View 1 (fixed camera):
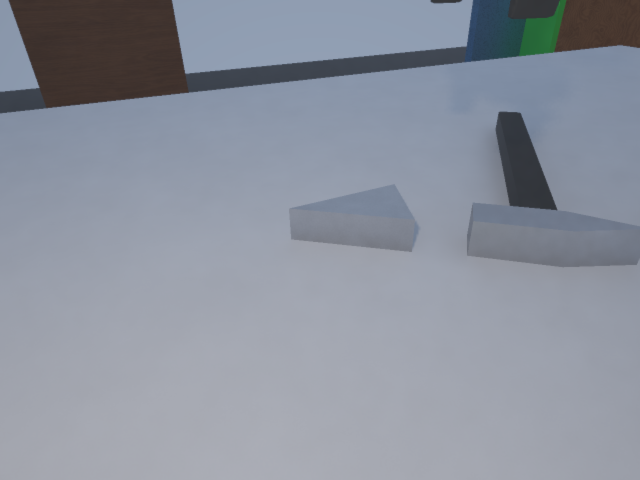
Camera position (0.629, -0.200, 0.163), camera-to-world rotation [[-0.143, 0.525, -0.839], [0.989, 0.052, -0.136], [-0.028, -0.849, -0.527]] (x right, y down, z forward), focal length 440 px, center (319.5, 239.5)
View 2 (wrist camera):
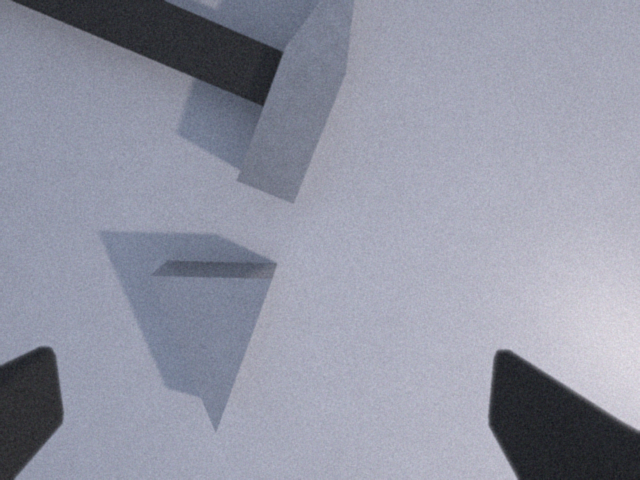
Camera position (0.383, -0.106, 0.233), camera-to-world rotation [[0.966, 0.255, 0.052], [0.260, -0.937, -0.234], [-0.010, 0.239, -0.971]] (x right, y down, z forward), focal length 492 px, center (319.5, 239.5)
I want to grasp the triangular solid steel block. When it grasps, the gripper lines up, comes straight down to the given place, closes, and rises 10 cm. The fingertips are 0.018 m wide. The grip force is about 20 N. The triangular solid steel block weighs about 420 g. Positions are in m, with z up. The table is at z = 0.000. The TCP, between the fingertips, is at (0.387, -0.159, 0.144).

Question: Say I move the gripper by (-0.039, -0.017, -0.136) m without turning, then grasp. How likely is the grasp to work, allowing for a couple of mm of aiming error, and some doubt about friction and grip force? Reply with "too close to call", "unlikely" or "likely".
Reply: unlikely

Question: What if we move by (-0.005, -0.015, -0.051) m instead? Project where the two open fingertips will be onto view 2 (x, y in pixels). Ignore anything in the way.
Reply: (122, 337) and (404, 339)

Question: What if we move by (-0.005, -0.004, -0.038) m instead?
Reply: (113, 321) and (424, 323)

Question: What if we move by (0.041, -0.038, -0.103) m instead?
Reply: (268, 358) and (471, 359)

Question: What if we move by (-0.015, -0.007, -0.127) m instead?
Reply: (170, 243) and (362, 244)
